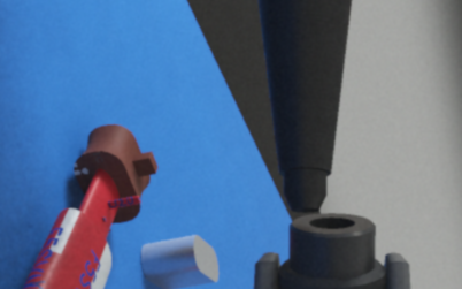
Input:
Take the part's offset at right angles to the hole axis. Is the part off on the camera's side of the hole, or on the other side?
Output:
the camera's side
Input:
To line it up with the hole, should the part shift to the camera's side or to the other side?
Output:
the other side
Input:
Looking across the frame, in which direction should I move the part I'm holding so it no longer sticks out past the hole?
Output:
To the right.
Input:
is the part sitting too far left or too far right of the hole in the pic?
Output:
too far left
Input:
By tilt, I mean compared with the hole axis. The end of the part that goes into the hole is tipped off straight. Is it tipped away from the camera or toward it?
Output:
toward
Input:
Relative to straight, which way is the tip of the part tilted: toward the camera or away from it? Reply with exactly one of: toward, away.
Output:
toward
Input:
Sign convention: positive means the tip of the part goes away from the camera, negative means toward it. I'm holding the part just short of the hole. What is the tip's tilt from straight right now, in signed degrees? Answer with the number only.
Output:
-24
